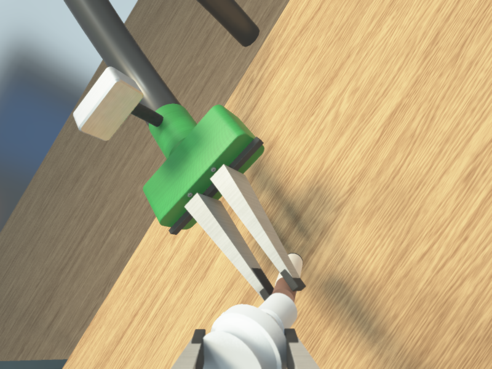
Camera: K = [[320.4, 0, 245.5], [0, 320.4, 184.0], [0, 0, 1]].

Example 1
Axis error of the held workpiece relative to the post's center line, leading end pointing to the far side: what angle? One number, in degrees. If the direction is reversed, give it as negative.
-9
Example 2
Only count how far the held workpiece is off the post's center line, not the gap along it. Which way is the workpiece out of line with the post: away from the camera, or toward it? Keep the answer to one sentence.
It is out of line toward the camera.
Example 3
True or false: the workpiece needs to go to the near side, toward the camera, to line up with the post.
False
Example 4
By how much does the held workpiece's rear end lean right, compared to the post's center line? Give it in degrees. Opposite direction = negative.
-16
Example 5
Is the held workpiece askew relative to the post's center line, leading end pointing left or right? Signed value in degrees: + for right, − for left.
16
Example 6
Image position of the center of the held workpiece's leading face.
(281, 308)
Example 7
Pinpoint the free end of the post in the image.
(282, 300)
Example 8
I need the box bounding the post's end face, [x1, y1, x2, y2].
[271, 288, 294, 311]
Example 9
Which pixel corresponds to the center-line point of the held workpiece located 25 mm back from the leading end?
(264, 328)
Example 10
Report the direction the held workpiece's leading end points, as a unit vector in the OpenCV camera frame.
[0.52, -0.16, 0.84]
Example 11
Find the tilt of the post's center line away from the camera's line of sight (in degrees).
26
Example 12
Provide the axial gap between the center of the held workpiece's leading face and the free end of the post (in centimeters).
1.59
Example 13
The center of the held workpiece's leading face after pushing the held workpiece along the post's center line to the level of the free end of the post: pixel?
(284, 298)
